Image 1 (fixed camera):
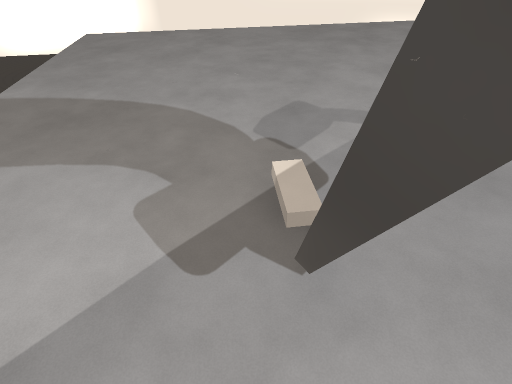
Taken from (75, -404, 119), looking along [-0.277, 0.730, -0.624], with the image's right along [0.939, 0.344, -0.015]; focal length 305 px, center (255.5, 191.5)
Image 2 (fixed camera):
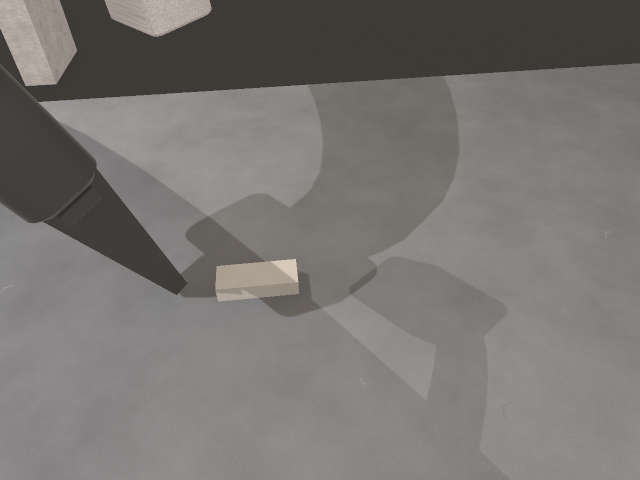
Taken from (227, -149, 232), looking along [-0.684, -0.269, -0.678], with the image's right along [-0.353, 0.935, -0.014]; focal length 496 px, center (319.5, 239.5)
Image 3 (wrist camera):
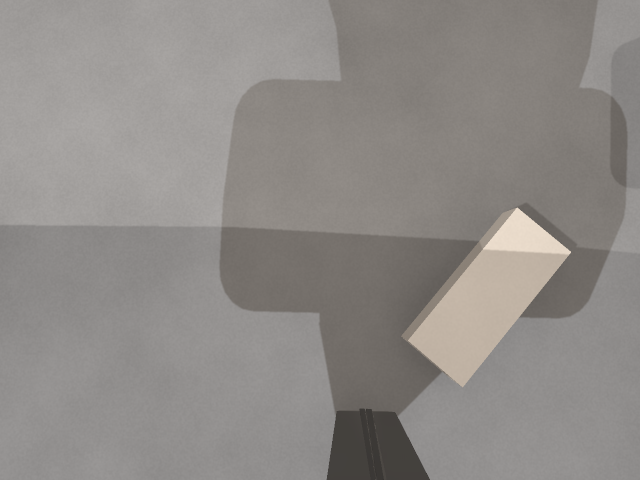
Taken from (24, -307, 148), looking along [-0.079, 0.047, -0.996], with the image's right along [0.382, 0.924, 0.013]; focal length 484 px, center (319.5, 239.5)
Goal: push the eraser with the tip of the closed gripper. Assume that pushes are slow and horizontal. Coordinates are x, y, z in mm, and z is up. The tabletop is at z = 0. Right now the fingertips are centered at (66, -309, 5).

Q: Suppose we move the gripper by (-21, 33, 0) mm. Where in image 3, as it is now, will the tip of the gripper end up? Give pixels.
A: (440, 308)

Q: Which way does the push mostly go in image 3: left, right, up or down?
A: up

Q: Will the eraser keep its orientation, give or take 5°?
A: No
